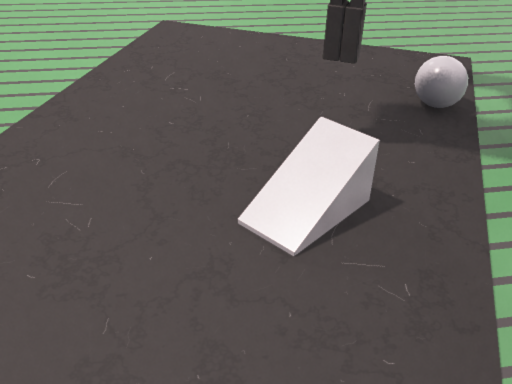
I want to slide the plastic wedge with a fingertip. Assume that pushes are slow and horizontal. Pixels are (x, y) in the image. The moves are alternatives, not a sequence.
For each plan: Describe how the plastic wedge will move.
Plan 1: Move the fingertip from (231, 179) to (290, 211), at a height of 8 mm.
It slides, and turns counterclockwise by about 40° (seen from above).
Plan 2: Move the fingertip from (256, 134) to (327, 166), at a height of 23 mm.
It slides, and turns clockwise by about 25° (seen from above).
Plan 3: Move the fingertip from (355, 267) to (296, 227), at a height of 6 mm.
It slides, and turns clockwise by about 25° (seen from above).
